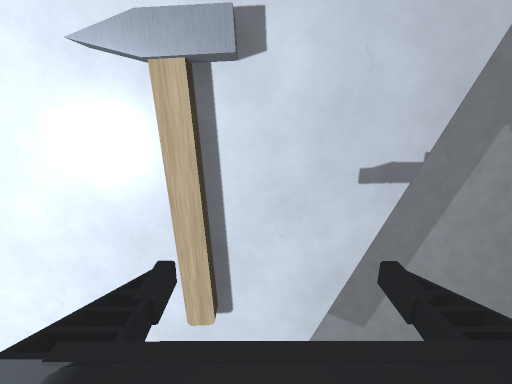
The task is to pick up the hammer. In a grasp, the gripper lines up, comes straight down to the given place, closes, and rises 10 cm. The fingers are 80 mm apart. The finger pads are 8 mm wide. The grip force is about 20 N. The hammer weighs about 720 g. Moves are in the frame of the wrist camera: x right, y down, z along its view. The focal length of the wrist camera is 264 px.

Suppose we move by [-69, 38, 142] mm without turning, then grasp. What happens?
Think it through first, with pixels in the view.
Open fingertips: [148, 266] and [234, 266]
Their height above the table: 15 mm
Way in: clear.
The fingers overlap it by 7 mm from their tips.
Width at the pads: 26 mm
Once gripped, the pads press on it head-on.
Weight: about 720 g
Center of mass: [174, 61], 175 mm horizontally from the middle of where it's gripped
That's more twist than the pads can resist.
Answer: It swings in the fingers, since they grip too far from its center of mass.
